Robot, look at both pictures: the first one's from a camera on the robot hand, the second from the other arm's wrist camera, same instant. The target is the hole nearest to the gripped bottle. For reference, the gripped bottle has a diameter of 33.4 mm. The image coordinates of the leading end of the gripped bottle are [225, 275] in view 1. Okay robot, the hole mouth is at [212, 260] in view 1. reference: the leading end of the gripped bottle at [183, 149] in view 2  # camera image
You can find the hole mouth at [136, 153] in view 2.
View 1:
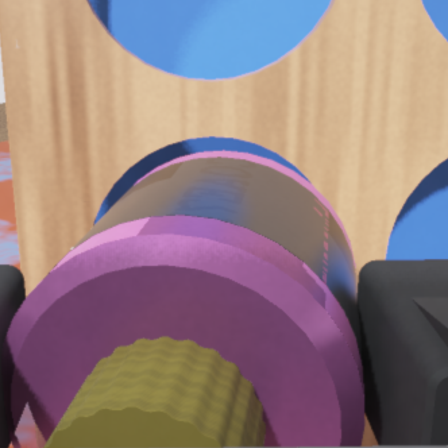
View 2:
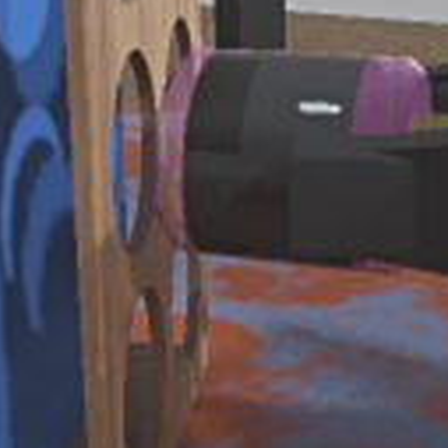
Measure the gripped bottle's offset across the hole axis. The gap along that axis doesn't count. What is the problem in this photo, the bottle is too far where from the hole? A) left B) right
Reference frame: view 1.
B

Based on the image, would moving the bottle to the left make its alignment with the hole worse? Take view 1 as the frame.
No

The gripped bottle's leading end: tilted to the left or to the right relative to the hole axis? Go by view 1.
Right

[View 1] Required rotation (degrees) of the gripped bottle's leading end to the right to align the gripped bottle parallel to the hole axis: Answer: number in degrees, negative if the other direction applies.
-10

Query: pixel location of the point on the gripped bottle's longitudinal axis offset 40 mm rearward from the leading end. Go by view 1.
[166, 434]

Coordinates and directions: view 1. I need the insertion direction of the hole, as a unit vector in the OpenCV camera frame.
[0.01, -0.36, 0.93]

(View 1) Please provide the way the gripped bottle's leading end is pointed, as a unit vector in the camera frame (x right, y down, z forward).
[0.18, -0.38, 0.91]

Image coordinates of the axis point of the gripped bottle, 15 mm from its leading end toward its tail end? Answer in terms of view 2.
[271, 156]

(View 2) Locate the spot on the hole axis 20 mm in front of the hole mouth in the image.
[257, 155]

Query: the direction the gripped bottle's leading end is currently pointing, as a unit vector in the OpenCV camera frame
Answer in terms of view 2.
[-0.94, -0.07, 0.33]

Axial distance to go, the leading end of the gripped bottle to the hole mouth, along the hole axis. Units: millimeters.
8 mm

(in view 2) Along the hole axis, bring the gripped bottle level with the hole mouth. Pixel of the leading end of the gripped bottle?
[138, 148]

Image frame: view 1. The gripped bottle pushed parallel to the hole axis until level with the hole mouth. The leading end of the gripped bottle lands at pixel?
[223, 257]

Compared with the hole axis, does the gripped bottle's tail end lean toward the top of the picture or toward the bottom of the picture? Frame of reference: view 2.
Down

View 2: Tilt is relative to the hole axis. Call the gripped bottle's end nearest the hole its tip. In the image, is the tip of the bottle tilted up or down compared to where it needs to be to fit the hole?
up
